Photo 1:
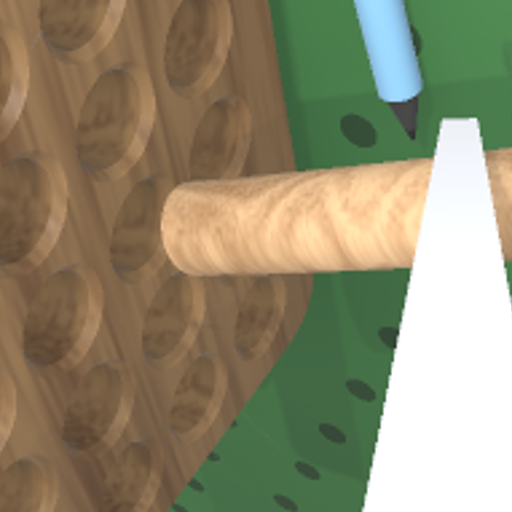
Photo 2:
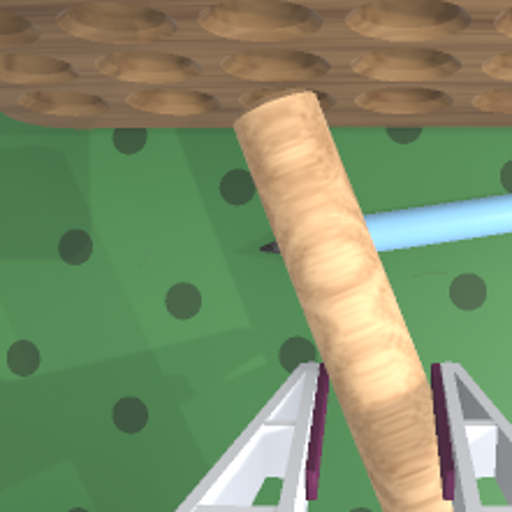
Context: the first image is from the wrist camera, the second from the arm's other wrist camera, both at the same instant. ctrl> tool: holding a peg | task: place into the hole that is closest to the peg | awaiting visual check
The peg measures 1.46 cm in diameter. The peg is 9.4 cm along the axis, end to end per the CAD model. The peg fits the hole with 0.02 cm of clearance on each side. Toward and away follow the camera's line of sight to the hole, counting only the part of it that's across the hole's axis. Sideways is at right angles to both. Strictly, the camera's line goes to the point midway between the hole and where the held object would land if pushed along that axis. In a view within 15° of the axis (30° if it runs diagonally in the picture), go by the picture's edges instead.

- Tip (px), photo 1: [188, 229]
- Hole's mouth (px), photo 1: [147, 229]
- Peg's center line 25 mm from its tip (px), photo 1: [317, 221]
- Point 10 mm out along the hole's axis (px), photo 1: [200, 248]
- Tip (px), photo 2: [271, 102]
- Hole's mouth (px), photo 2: [275, 66]
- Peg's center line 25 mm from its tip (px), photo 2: [325, 244]
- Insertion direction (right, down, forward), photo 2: [0.00, -0.98, 0.21]
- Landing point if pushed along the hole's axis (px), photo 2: [272, 72]
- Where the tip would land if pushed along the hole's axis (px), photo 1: [160, 219]

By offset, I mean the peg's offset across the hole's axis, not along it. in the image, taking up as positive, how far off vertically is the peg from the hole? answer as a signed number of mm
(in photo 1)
+2.2 mm

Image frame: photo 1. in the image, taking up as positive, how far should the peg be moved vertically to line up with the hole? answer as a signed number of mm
-2.2 mm

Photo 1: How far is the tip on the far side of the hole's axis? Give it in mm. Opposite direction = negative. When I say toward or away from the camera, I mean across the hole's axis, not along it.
2.8

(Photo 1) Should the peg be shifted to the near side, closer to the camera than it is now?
Yes

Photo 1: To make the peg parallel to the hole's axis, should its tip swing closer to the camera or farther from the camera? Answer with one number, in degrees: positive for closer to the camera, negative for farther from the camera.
14.8
